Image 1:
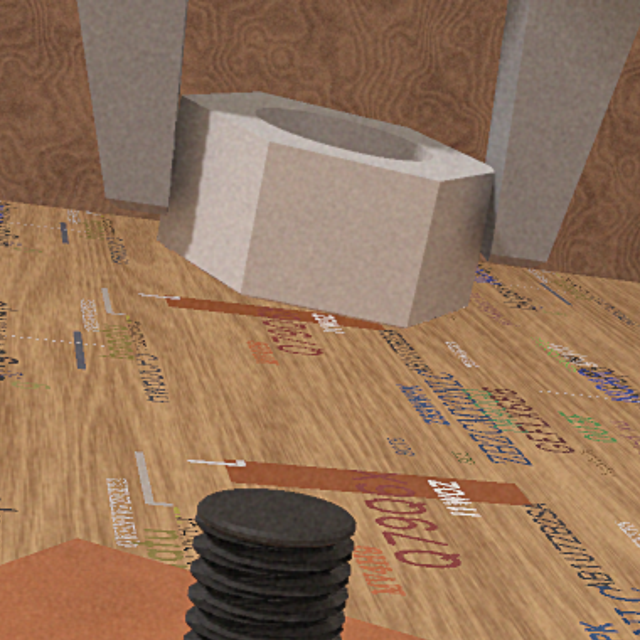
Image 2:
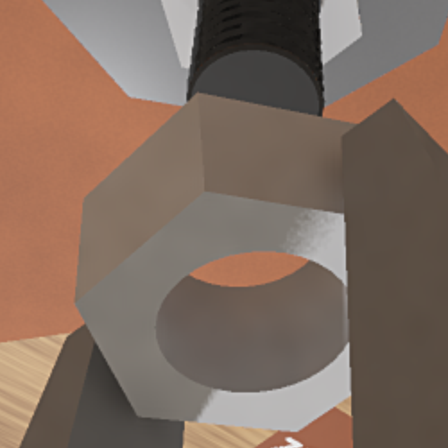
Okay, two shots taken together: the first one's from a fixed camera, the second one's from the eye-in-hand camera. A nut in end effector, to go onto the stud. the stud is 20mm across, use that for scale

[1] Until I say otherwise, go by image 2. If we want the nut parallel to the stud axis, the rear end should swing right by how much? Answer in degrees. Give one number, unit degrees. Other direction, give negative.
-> -6
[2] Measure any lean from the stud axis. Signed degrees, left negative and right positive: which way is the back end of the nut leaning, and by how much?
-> +6°
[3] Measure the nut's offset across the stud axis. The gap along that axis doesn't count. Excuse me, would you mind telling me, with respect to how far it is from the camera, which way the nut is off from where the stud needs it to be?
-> Too near the camera
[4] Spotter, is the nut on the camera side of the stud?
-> Yes
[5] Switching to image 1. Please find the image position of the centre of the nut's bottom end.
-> (315, 276)
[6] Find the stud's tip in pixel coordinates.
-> (278, 510)
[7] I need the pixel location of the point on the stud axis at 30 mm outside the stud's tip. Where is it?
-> (306, 266)
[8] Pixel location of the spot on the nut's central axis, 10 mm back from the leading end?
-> (332, 193)
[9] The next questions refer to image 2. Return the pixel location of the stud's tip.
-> (254, 107)
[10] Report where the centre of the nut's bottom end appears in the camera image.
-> (244, 222)
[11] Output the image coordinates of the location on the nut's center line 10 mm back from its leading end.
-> (251, 280)
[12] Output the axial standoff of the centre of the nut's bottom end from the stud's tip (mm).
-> 28.6 mm
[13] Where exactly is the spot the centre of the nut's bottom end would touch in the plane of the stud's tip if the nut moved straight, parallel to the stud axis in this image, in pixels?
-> (250, 91)
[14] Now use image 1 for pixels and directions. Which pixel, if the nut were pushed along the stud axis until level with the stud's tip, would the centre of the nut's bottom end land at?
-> (288, 506)
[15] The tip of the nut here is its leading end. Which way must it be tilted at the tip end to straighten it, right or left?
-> right
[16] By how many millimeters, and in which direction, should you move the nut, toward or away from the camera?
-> 2.3 mm toward the camera
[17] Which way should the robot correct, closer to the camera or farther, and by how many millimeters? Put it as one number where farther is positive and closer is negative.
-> -2.3 mm
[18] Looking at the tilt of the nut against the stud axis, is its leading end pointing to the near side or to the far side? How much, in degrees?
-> far side, 4°
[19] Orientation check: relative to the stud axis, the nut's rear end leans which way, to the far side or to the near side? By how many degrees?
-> near side, 4°
